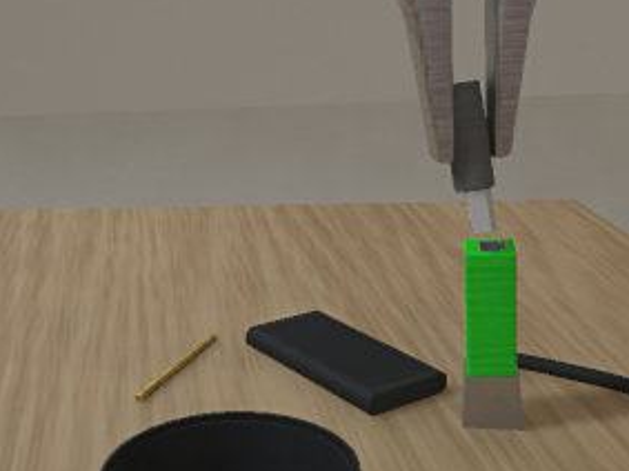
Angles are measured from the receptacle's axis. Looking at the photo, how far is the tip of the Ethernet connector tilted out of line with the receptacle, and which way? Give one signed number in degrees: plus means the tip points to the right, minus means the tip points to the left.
8°
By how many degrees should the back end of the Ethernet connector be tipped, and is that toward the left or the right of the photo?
8°, toward the right.
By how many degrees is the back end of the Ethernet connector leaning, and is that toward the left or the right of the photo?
8°, toward the left.
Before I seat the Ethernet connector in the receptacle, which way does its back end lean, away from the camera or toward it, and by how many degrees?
Away from the camera, by 9 degrees.
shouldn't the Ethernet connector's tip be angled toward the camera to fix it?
no
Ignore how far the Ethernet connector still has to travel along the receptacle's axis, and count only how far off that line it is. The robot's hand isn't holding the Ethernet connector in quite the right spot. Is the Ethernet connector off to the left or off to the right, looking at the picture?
It's off to the left.
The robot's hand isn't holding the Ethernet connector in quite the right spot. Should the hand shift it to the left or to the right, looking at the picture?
It should shift it to the right.
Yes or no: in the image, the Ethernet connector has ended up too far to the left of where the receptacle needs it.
Yes
